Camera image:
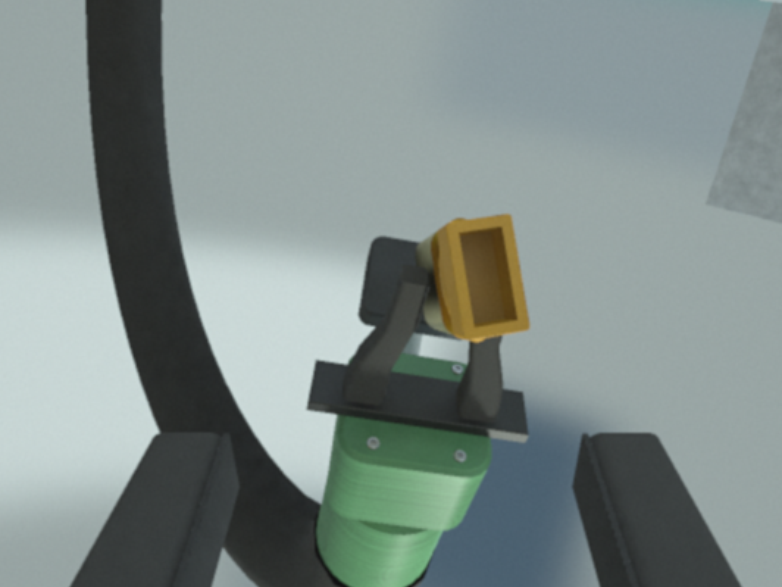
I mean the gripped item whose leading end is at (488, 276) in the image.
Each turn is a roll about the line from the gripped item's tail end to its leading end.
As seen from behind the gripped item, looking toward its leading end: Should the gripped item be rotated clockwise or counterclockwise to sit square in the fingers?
Counterclockwise
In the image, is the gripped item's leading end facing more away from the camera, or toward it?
Toward
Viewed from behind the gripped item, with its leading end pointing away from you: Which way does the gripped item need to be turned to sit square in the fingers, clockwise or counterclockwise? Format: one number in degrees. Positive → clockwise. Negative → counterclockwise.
-19
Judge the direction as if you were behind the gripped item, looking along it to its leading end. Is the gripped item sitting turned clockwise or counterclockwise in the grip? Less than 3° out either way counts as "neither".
Clockwise
